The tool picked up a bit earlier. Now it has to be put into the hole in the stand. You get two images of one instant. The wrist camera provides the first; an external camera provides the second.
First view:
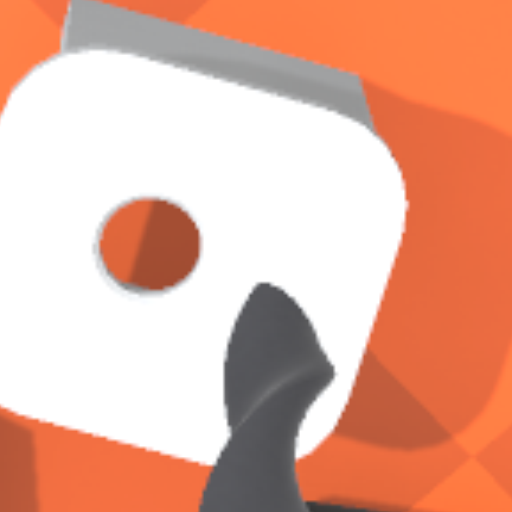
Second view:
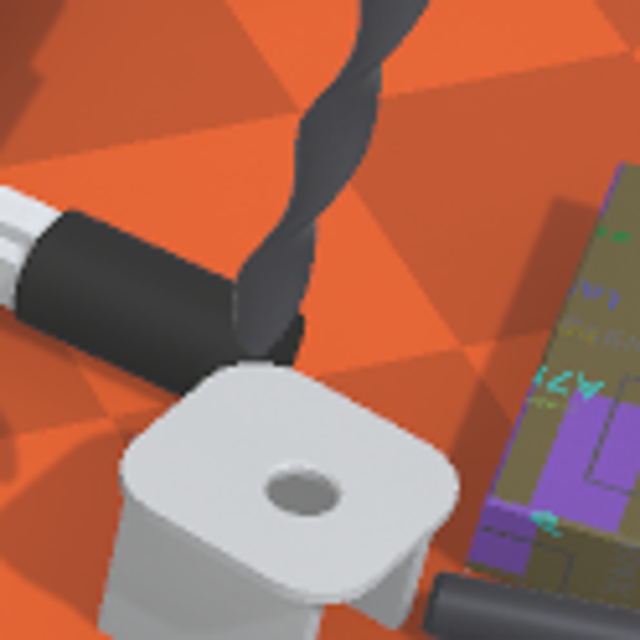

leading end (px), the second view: (249, 336)
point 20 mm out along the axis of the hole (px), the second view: (337, 349)
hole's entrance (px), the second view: (302, 488)
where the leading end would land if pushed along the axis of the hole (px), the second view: (218, 466)
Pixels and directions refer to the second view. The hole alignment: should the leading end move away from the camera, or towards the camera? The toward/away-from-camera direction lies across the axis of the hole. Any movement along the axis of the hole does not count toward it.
towards
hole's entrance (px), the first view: (150, 249)
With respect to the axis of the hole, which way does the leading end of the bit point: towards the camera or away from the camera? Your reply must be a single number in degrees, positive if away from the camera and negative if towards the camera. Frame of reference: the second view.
-9
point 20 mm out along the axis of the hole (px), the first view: (150, 343)
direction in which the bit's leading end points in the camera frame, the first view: [0.12, -0.45, 0.89]
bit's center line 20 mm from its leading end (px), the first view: (264, 486)
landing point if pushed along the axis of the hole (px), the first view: (273, 239)
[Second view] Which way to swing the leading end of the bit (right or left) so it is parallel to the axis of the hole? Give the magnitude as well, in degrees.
right, 8°
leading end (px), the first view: (285, 325)
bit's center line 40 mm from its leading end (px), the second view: (383, 17)
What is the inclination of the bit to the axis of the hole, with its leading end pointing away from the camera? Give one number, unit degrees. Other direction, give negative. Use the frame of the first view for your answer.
-9
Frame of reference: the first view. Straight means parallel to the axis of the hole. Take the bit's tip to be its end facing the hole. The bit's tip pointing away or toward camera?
toward
